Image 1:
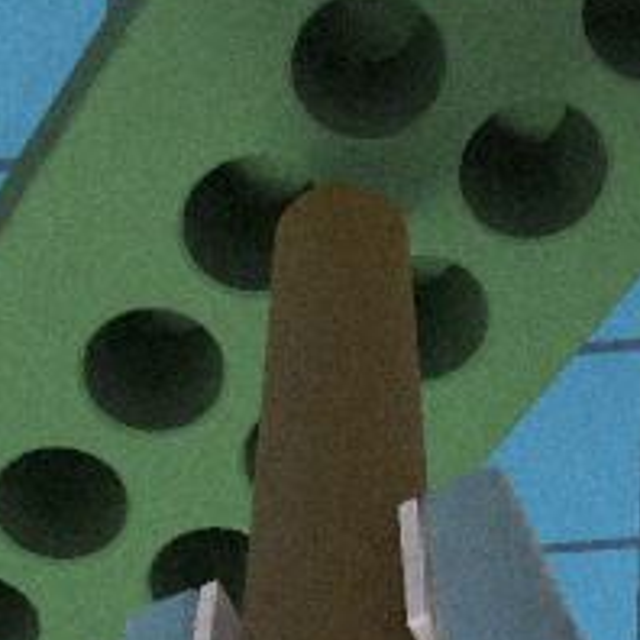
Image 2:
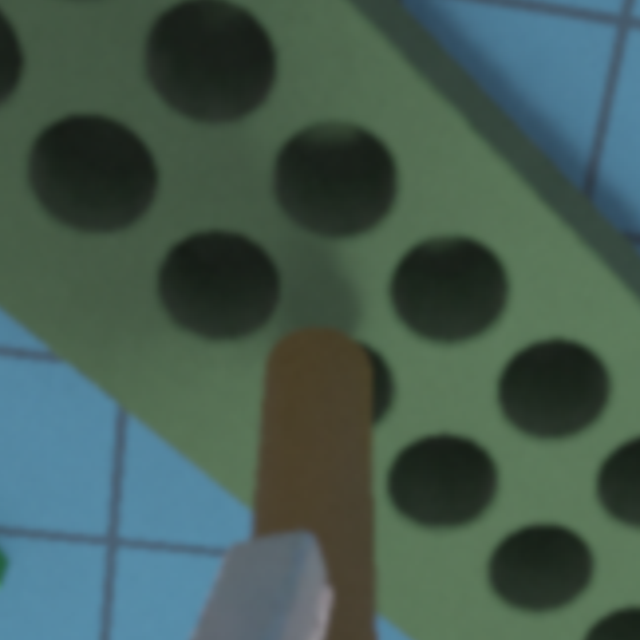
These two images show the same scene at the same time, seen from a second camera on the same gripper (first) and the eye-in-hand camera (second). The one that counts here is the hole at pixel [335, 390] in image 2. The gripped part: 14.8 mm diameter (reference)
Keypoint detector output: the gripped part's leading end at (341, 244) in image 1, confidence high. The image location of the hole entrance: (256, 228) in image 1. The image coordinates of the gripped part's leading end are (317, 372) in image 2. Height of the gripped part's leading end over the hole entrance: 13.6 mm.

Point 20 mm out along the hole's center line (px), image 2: (332, 457)
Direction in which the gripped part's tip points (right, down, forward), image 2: [-0.12, -0.51, 0.85]
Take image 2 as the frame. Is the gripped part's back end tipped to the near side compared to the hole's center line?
No
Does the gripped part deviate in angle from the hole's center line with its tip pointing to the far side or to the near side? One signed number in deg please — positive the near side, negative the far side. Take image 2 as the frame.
3
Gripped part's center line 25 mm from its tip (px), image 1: (341, 362)
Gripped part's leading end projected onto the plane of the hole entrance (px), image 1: (335, 194)
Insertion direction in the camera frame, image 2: [-0.11, -0.46, 0.88]
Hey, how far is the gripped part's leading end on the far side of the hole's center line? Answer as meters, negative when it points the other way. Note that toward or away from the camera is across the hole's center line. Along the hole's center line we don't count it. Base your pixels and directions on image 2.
-0.0099
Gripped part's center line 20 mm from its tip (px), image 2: (315, 451)
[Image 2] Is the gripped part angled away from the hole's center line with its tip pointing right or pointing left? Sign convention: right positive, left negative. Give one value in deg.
-1
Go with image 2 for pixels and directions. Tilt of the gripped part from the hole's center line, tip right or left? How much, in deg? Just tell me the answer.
1° left
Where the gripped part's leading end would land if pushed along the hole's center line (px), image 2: (320, 330)
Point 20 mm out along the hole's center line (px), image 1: (257, 306)
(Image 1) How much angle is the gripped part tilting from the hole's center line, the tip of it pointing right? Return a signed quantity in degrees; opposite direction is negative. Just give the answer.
3
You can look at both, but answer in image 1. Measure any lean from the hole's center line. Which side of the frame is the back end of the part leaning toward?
Left
